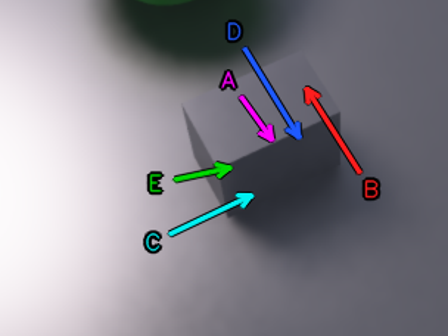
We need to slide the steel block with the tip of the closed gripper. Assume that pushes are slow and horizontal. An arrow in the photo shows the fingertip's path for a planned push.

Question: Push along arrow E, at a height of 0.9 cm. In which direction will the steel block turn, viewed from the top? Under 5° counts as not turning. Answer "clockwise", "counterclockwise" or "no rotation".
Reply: no rotation
